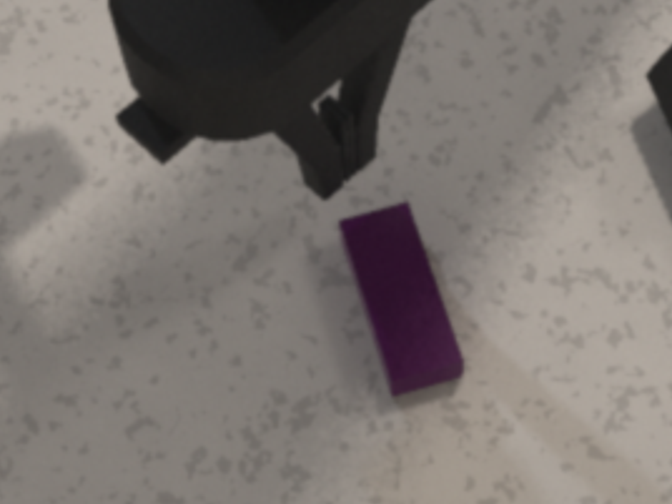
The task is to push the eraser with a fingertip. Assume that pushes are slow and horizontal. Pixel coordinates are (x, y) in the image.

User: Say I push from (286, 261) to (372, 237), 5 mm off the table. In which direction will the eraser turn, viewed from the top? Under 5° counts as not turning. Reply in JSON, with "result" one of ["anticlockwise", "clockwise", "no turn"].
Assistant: {"result": "clockwise"}

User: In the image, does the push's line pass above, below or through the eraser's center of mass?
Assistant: Above it

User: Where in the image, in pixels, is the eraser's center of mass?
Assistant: (400, 298)
